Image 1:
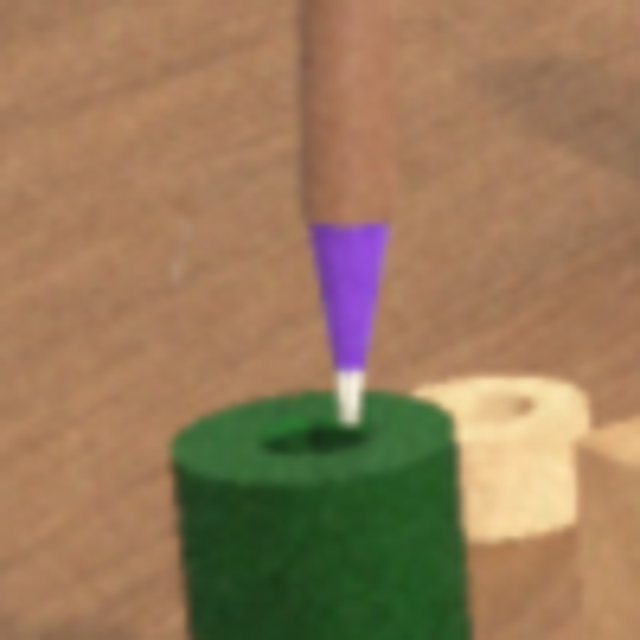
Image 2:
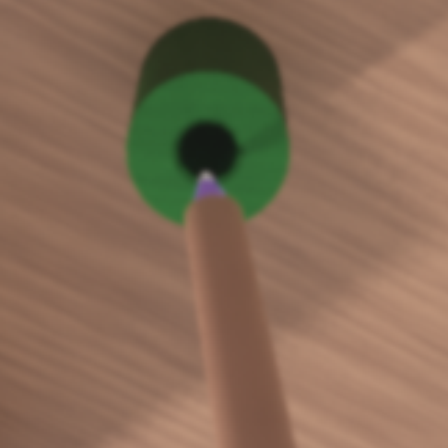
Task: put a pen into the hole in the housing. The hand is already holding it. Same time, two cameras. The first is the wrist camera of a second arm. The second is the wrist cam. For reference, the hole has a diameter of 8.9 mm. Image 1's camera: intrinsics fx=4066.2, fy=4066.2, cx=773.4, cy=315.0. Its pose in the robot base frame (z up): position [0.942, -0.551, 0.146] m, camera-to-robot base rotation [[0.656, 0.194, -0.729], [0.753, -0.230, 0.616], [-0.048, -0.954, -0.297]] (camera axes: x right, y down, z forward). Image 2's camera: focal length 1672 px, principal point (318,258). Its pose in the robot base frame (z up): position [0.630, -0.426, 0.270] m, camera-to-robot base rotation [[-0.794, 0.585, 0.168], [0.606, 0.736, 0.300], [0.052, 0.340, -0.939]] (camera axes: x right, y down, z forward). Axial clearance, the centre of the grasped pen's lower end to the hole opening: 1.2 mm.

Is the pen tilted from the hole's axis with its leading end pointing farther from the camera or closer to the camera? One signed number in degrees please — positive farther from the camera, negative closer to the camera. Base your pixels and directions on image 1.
-4
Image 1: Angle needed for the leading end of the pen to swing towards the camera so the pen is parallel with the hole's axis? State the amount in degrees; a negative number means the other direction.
-4
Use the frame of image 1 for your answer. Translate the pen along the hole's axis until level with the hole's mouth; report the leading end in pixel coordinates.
(350,434)
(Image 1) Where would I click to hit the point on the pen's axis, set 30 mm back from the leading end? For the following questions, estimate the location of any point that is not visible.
(347,60)
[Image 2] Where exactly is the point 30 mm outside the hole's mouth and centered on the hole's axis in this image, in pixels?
(205,218)
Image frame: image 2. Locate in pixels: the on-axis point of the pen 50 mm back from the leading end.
(234,327)
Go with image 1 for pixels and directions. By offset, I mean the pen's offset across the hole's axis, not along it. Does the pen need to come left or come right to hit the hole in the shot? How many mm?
Left, 3.0 mm
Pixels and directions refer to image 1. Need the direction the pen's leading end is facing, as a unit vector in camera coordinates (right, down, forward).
[-0.02, 0.98, 0.22]
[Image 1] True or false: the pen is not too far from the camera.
True
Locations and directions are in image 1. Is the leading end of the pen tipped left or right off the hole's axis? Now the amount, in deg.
Left, 4 degrees
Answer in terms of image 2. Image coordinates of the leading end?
(205,175)
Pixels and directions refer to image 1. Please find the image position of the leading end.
(349,420)
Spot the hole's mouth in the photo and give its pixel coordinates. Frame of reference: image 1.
(313,435)
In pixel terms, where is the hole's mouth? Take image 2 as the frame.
(208,152)
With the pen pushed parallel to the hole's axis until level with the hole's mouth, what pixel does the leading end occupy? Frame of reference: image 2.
(205,172)
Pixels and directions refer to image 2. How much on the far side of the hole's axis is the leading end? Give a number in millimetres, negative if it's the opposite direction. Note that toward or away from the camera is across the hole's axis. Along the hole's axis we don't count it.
3.1
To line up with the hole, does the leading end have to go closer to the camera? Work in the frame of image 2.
Yes
